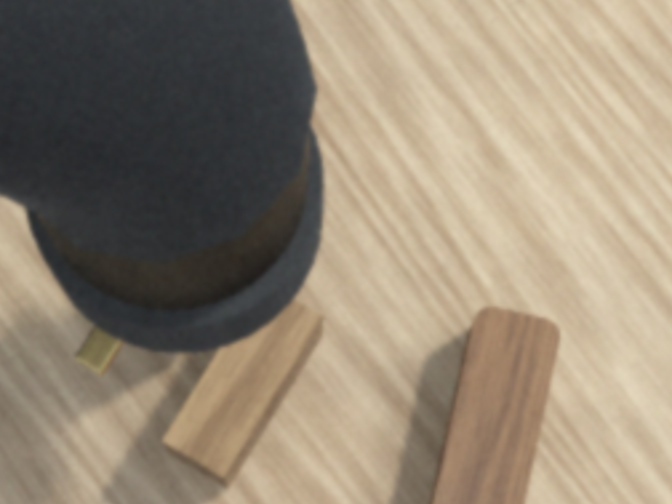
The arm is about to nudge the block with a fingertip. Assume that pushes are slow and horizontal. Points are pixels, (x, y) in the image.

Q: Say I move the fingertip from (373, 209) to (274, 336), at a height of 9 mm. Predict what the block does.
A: It slides along with almost no turn.
